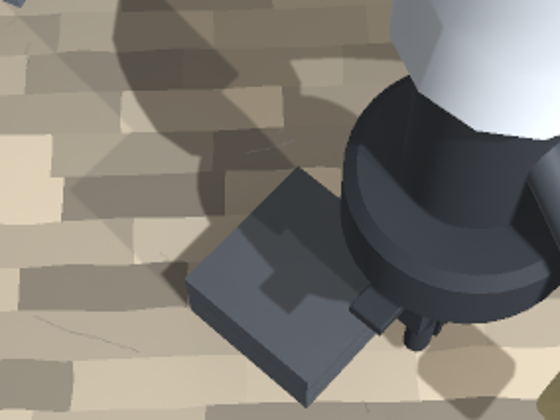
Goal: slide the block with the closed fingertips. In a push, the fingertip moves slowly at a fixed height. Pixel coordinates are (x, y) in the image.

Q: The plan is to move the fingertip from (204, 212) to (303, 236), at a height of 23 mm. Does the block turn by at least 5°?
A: Yes.
